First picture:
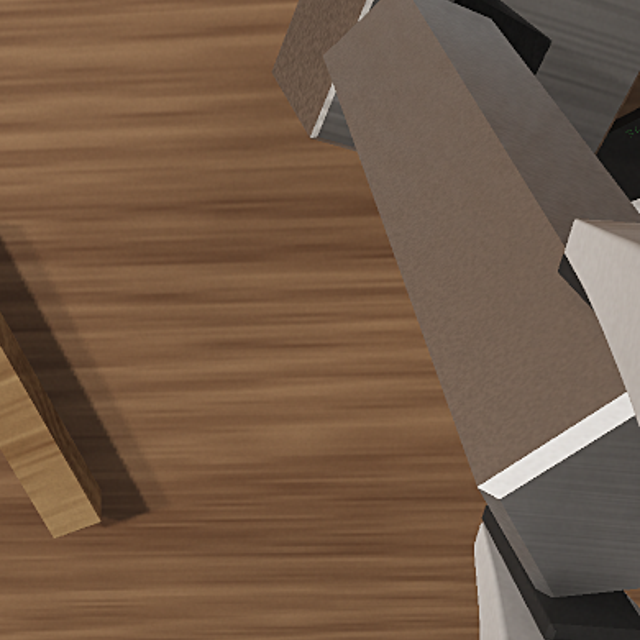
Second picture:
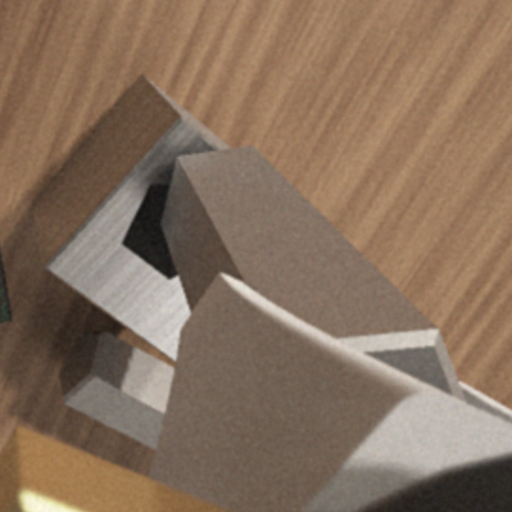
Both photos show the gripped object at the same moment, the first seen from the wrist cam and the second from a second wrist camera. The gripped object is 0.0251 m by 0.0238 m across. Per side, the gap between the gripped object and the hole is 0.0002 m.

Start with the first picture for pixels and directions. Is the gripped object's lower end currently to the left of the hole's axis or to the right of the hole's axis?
left

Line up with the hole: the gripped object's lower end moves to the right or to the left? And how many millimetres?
11.1 mm right

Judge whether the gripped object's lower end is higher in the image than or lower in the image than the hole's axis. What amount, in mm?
2.5 mm higher

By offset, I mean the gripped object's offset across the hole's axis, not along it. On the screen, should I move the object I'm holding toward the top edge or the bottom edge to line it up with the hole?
bottom

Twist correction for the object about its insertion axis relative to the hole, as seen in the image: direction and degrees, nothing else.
clockwise 12°

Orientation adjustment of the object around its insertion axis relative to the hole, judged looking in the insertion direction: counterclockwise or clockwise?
clockwise

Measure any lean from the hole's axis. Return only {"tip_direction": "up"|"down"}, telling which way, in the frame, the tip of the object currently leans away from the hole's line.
{"tip_direction": "up"}

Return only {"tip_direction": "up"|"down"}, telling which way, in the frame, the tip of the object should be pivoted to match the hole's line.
{"tip_direction": "down"}
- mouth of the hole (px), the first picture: (466,69)
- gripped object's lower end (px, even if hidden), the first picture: (406,59)
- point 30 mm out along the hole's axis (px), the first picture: (535,123)
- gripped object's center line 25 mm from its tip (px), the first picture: (442,127)
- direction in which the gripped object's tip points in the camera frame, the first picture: [0.08, -0.58, 0.81]
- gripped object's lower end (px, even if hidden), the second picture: (216,196)
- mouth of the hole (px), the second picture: (177,229)
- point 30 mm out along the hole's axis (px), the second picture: (212,286)
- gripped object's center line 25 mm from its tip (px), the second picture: (237,230)
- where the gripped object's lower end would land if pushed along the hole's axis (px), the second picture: (211,190)
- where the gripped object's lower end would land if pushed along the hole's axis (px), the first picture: (399,53)

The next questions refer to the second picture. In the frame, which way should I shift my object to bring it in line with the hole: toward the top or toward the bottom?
bottom

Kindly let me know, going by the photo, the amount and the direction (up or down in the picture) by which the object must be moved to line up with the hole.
Down, 9.5 mm

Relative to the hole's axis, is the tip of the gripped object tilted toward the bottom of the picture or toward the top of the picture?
down

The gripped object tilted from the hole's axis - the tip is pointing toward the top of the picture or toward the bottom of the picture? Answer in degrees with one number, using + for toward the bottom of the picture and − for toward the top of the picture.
5
